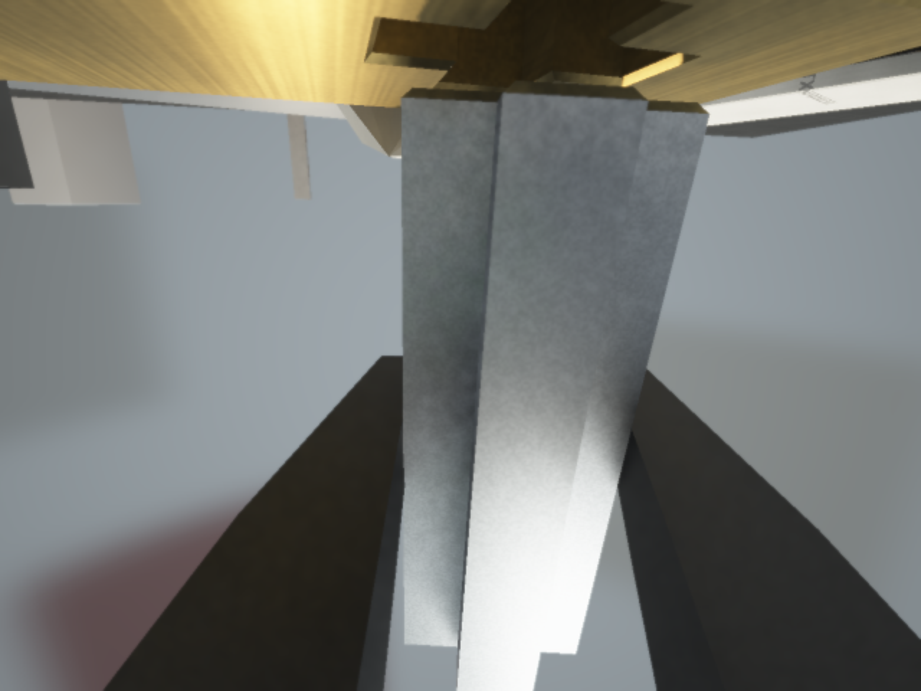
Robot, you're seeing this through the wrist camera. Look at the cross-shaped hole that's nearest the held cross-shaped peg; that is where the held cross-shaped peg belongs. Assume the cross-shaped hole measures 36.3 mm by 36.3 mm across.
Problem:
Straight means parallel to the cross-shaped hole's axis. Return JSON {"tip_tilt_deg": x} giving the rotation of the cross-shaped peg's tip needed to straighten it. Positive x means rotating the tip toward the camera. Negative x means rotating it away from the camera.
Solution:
{"tip_tilt_deg": -6.5}
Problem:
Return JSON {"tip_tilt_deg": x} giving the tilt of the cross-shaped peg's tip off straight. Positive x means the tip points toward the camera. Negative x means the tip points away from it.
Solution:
{"tip_tilt_deg": 6.5}
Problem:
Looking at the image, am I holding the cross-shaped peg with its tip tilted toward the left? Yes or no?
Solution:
No
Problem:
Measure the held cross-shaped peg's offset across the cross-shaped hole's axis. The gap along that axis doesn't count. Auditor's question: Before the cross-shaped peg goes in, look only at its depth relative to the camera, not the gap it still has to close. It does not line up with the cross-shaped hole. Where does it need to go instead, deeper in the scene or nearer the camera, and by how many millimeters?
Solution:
Nearer the camera, 2 mm
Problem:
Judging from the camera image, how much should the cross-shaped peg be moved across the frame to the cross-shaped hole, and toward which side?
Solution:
3 mm toward the left
